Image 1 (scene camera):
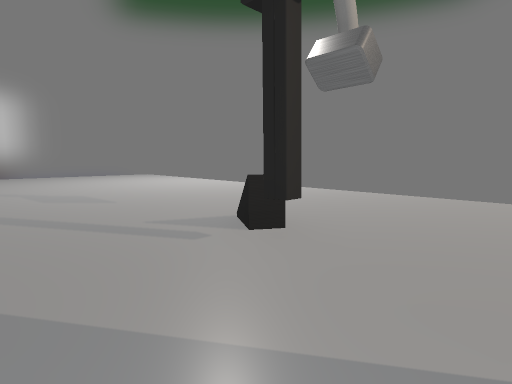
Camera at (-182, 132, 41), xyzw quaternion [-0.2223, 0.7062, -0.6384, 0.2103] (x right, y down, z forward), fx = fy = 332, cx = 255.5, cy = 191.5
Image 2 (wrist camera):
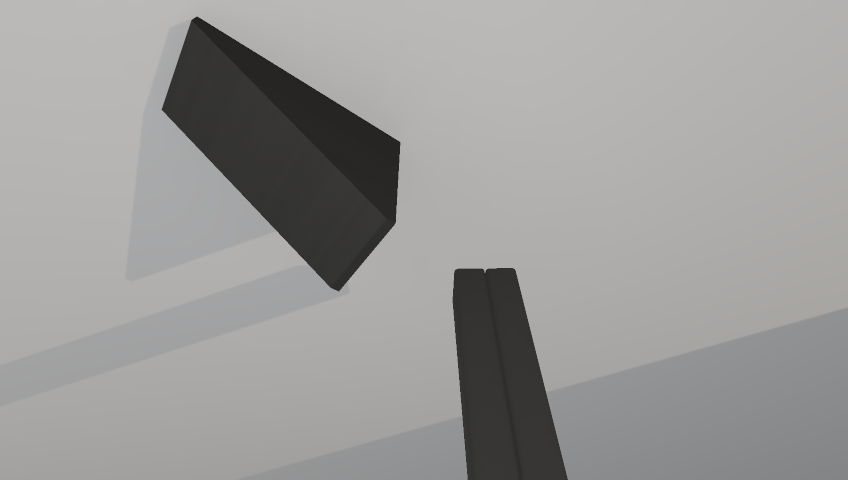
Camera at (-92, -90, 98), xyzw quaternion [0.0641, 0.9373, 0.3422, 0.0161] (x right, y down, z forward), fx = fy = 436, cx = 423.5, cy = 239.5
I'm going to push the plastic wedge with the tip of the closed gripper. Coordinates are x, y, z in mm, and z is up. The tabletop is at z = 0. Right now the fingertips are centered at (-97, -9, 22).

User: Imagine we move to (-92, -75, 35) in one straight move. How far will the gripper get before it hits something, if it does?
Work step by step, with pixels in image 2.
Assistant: Path of the gripper's tip: (483, 286) to (433, 17)
Height above the table: 22 mm to 35 mm
Nothing is in the way.
Answer: All the way
